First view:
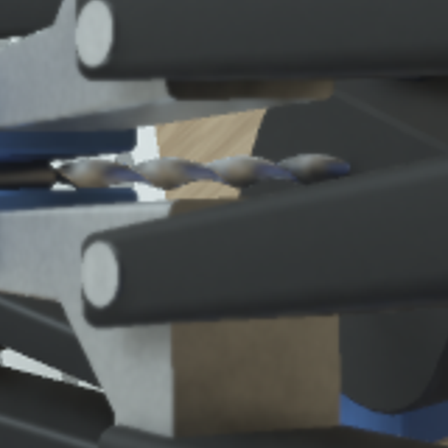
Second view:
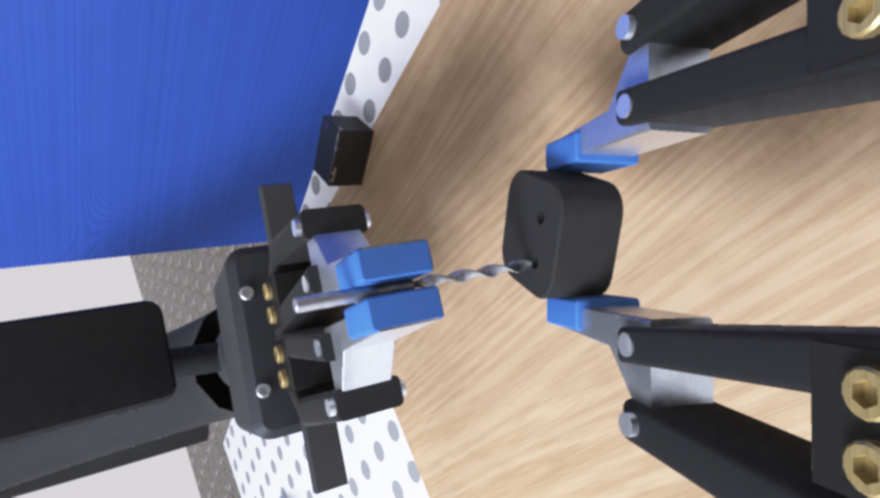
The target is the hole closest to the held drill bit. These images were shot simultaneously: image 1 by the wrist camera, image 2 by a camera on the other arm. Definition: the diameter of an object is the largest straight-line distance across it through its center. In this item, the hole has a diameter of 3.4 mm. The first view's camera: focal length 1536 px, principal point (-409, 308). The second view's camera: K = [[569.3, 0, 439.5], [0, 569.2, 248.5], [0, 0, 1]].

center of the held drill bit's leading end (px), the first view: (338, 170)
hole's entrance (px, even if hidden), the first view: (320, 172)
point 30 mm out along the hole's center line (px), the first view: (77, 221)
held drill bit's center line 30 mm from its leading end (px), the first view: (63, 176)
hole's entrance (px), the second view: (534, 262)
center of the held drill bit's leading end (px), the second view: (528, 264)
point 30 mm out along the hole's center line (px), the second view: (414, 265)
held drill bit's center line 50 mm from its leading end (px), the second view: (330, 299)
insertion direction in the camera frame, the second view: [0.95, -0.02, 0.32]
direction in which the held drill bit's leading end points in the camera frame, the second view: [0.88, -0.13, 0.46]
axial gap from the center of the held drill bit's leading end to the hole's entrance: 0.3 mm
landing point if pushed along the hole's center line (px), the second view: (529, 264)
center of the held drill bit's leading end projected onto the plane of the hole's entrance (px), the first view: (341, 169)

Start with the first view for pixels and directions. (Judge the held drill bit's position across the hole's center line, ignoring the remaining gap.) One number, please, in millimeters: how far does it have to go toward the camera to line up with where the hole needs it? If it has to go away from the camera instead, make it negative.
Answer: -2.5 mm

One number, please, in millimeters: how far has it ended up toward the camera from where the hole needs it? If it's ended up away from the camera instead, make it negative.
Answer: +2.5 mm

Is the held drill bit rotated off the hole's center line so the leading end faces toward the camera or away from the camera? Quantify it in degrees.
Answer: toward, 6°

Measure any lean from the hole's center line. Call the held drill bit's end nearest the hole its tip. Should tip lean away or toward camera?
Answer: away

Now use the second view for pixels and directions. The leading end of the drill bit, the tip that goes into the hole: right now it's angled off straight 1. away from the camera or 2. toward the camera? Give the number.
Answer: 1
